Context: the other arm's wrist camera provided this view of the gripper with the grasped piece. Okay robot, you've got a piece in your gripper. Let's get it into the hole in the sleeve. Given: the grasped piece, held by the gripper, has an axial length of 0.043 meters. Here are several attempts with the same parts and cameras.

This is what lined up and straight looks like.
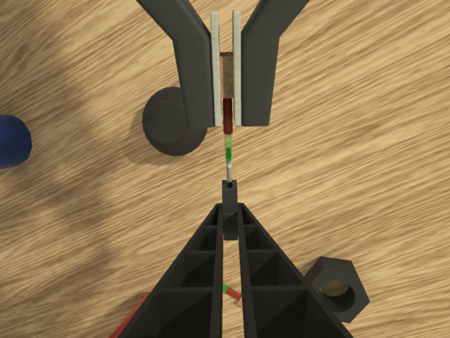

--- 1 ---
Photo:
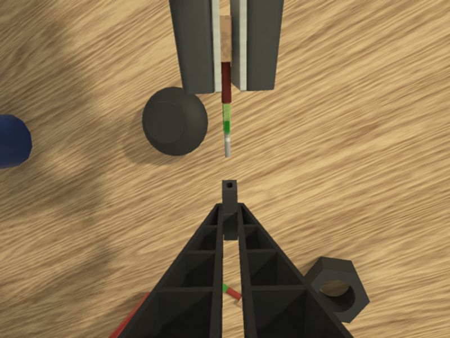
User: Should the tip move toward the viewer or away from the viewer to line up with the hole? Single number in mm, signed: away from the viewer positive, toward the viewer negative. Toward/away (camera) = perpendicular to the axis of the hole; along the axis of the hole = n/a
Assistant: 2
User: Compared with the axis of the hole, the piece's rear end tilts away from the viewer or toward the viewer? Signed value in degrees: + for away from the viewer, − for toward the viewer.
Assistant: 3
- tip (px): x=227, y=155
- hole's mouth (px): x=229, y=184
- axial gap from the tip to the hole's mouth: 13 mm

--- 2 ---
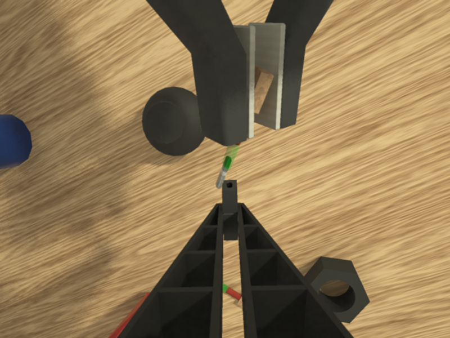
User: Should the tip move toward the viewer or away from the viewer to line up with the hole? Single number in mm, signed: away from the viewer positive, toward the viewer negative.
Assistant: 1
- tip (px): x=218, y=185
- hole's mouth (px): x=229, y=184
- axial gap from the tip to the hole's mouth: 1 mm

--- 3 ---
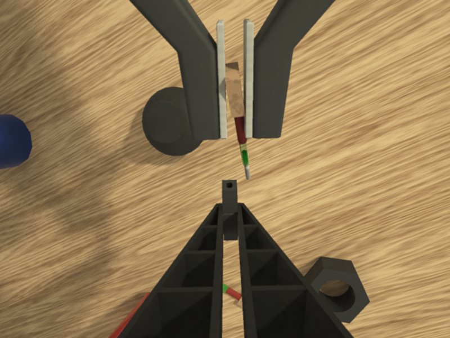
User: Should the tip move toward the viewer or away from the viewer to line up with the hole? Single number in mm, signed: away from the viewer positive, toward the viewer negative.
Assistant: -4
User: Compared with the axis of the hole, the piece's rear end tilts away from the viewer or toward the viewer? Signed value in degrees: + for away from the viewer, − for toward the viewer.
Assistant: -18
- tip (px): x=248, y=176
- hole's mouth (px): x=229, y=184
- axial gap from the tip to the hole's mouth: 2 mm

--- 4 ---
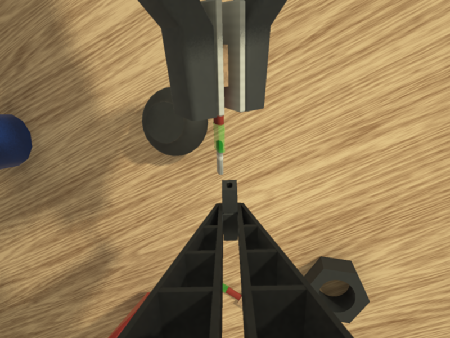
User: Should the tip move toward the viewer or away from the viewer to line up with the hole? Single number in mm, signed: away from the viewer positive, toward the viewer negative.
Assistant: 0
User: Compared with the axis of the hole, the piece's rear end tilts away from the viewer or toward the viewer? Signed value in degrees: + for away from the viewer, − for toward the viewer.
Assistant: 4
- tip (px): x=220, y=172
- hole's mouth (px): x=229, y=184
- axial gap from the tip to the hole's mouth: 5 mm

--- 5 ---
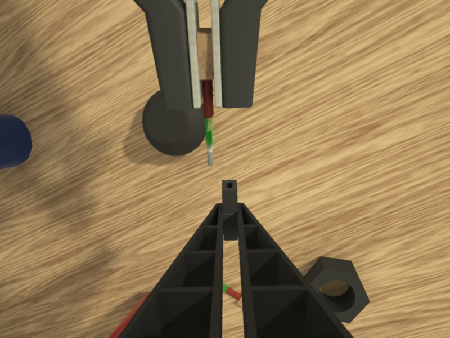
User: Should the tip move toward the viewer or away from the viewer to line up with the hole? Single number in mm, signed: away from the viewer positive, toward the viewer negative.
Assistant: 1
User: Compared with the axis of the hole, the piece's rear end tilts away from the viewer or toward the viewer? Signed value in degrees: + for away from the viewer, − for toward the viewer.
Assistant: -6
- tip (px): x=210, y=163
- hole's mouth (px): x=229, y=184
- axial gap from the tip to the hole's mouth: 10 mm

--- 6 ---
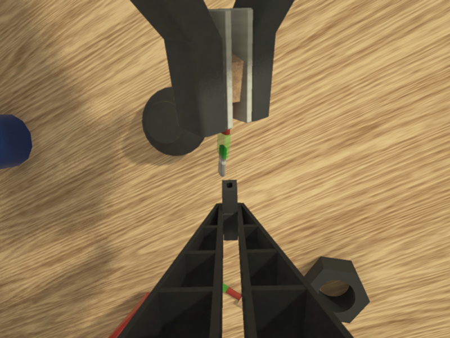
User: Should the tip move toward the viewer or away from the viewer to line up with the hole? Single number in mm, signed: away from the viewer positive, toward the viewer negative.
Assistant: -2
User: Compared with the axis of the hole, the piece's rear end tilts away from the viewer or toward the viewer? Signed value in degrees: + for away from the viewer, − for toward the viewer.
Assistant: -11
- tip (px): x=221, y=173
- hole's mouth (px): x=229, y=184
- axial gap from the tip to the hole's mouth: 4 mm

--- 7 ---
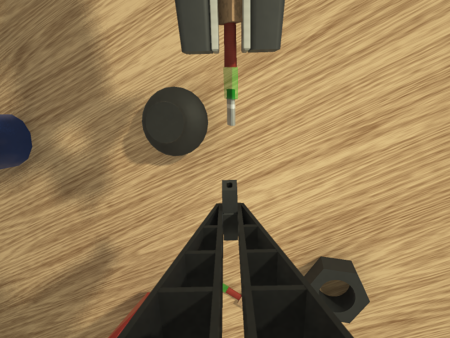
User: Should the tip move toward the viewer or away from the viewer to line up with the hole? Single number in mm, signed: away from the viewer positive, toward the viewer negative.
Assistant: -1
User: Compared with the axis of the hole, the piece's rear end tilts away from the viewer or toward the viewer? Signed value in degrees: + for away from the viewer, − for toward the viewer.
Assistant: 9
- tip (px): x=231, y=125
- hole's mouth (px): x=229, y=184
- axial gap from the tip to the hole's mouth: 23 mm
